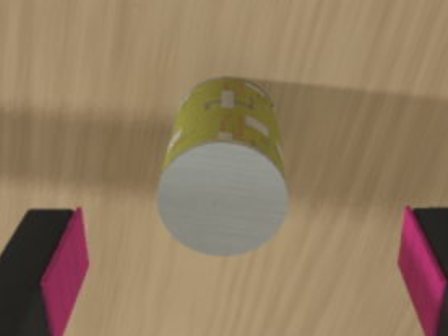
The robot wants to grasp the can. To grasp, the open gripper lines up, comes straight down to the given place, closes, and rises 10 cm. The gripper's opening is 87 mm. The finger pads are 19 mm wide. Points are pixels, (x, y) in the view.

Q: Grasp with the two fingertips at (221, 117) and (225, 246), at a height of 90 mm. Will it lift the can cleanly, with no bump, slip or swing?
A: Yes.
